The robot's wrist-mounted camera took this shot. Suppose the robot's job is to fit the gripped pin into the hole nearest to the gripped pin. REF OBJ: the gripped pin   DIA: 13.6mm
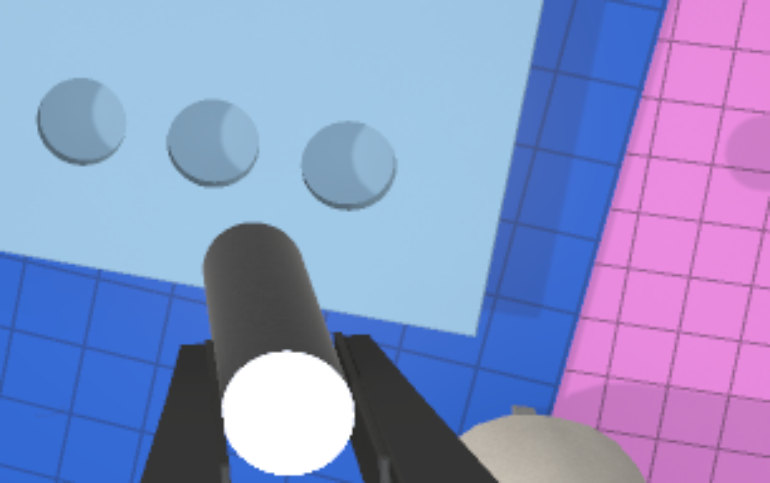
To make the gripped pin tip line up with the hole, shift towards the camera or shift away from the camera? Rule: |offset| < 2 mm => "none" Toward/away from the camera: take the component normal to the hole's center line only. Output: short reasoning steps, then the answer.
Tip at (253, 270), hole at (213, 143)
Gap along the axis ≈ 72.2 mm
Pushed straight in, it lands at (249, 129)
Its miss has a component of 15.5 px towards the camera
Scale that way ≈ 5.13 px/mm
Offset = 15.5 / 5.13 = 3.0 mm
=> Away

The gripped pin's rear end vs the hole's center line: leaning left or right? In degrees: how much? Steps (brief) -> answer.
Tip at (253, 270)
30 mm back along its center line: (275, 363)
If it were straight, that would be at (255, 367)
The difference has a component of 19.6 px right
At about 9.01 px/mm, that's 19.6 / 9.01 = 2.2 mm
Its rear end leans asin(2.2 / 30) = 4° that way, so its tip points left
=> Right, 4 degrees

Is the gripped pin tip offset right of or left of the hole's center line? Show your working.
Tip at (253, 270), hole at (213, 143)
Gap along the axis ≈ 72.2 mm
Pushed straight in, it lands at (249, 129)
Its miss has a component of 36.3 px right
Scale that way ≈ 5.37 px/mm
Offset = 36.3 / 5.37 = 6.8 mm
=> Right

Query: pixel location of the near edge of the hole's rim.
(214, 99)

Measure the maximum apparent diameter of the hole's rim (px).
93 px

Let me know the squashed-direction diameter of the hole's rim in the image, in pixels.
88 px

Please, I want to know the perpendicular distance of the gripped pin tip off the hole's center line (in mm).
7.4 mm
